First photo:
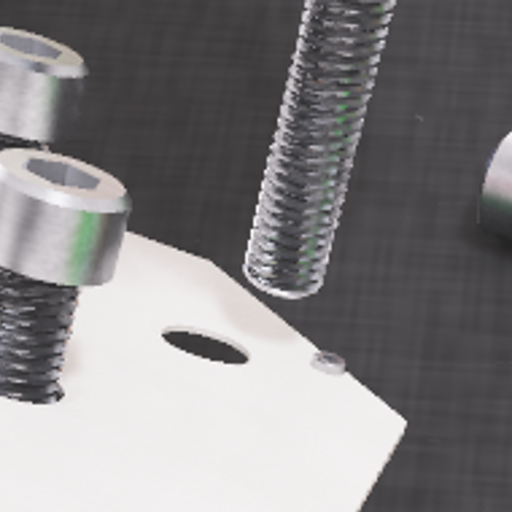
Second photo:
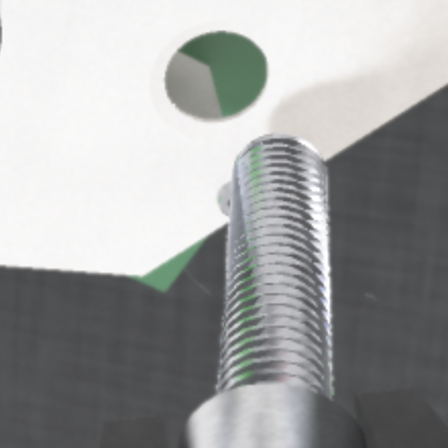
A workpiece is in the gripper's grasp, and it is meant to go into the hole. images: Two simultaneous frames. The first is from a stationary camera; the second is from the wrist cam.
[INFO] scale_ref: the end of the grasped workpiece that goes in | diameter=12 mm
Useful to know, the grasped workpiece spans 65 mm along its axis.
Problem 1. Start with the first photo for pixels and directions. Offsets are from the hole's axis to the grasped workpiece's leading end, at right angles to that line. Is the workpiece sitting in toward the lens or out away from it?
out
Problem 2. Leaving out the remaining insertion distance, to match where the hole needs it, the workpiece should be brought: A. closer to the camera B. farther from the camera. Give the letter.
A
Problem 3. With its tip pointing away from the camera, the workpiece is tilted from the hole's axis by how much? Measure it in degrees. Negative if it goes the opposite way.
10
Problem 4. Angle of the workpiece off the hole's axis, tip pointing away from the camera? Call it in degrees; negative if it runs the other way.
10
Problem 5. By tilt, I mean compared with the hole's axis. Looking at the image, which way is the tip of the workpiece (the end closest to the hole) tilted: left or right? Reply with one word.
right
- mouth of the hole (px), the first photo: x=208, y=338
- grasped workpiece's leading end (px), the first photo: x=281, y=279
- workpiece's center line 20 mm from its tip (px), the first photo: x=312, y=153
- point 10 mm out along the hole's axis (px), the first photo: x=225, y=274
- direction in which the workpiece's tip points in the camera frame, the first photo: [-0.25, 0.74, 0.63]
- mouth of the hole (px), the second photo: x=217, y=81
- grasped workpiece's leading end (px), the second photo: x=279, y=171
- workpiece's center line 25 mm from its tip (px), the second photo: x=277, y=285
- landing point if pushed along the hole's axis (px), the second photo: x=267, y=131
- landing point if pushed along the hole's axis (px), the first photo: x=263, y=340
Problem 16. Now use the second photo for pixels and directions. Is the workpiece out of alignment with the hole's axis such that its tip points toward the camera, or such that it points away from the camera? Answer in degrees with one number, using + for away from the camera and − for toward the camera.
5
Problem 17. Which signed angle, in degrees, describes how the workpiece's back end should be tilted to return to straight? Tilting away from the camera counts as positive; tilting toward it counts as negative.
+5°
